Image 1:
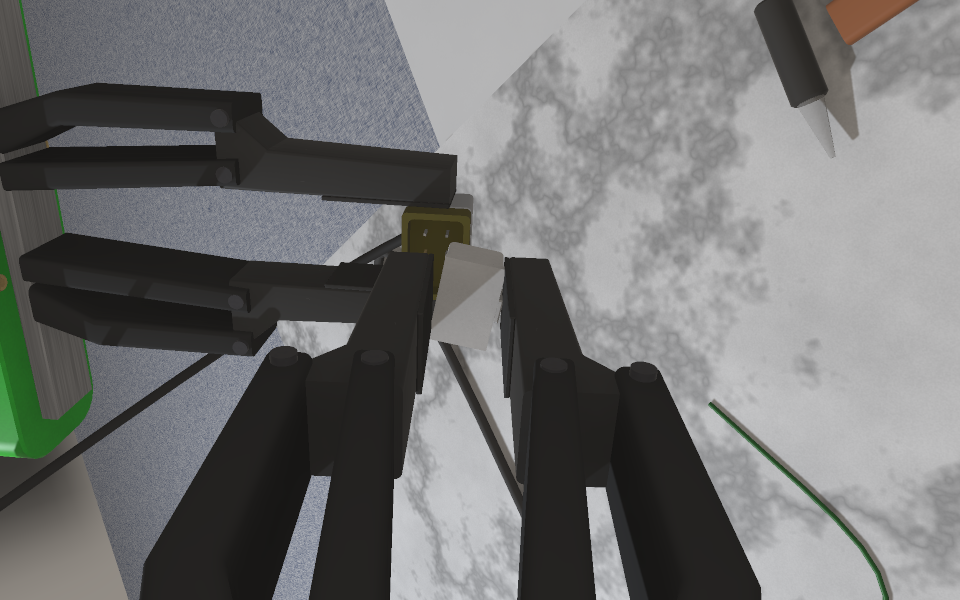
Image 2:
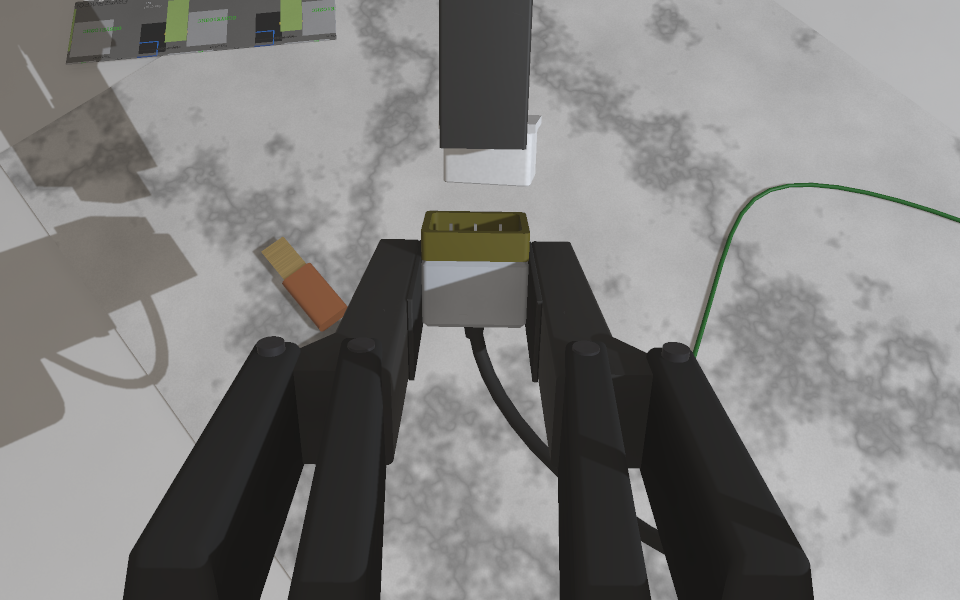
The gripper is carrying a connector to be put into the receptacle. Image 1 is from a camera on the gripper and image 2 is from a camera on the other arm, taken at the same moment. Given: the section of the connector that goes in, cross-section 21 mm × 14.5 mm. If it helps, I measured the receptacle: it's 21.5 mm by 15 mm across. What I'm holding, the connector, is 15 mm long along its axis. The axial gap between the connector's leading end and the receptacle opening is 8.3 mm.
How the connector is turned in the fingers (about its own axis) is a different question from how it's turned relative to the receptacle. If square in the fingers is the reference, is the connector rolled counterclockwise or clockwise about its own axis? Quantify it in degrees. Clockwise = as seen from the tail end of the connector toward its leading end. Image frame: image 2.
9.8° clockwise

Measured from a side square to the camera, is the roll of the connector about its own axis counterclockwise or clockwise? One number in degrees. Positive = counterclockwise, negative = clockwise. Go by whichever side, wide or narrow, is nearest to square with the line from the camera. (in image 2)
-8.7

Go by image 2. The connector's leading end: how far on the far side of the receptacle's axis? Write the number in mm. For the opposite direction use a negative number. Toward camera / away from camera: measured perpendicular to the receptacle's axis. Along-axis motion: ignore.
9.9

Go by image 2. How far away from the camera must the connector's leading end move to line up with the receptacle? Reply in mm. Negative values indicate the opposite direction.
-9.9

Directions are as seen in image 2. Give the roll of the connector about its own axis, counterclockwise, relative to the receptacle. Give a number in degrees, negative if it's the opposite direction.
-9.8

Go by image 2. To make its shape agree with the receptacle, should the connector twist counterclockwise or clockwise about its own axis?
counterclockwise

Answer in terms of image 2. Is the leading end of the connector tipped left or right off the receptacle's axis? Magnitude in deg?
0.0°

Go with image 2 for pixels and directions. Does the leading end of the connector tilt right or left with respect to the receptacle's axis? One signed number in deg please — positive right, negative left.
0.0
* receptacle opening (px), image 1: (434, 258)
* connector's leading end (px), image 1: (468, 283)
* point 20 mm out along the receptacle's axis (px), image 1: (427, 285)
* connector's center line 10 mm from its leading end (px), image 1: (467, 298)
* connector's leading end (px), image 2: (490, 178)
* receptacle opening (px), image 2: (475, 221)
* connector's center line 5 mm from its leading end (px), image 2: (490, 157)
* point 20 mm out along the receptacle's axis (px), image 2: (476, 136)
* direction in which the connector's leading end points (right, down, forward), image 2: [-0.02, 0.92, 0.38]
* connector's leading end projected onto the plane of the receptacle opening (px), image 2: (489, 210)
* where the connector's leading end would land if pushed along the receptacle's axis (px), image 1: (470, 272)
